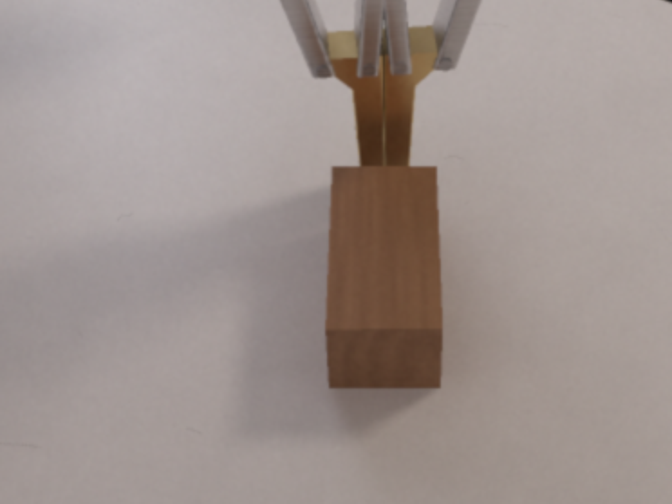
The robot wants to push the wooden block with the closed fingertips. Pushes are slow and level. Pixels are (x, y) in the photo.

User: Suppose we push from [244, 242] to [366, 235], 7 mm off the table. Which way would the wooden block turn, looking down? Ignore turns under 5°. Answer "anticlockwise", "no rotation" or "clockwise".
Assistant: clockwise
